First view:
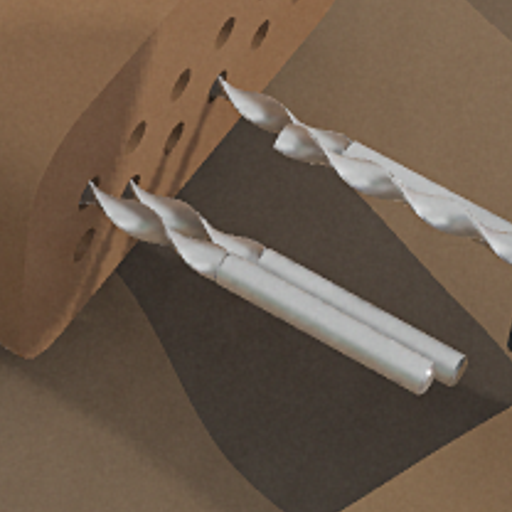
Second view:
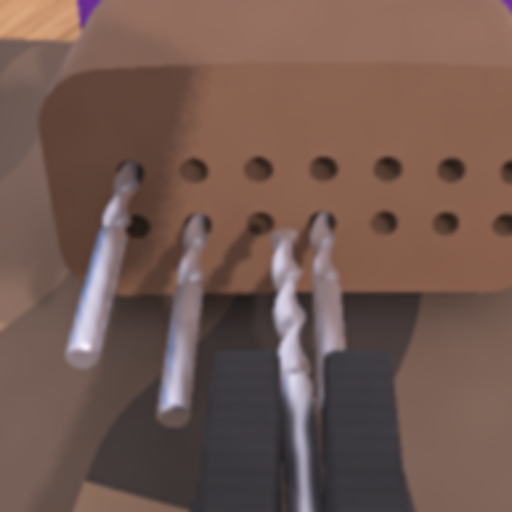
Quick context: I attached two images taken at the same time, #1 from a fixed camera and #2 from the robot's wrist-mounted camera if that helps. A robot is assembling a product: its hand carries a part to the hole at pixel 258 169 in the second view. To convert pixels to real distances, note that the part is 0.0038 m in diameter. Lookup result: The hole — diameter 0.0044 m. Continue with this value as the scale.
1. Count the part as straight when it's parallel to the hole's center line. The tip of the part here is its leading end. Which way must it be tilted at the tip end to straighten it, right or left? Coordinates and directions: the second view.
right

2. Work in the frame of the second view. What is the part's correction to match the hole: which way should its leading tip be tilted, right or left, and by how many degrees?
Right, 2.5 degrees

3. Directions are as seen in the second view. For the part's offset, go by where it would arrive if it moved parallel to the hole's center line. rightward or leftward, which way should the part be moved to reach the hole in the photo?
leftward

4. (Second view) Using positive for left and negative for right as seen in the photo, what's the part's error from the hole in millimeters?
-3.9 mm

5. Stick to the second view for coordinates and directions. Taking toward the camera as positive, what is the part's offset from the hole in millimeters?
-4.1 mm

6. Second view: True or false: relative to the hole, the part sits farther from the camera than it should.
True

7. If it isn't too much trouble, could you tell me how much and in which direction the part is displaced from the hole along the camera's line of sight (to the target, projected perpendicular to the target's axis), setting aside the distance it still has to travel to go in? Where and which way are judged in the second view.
4.1 mm away from the camera
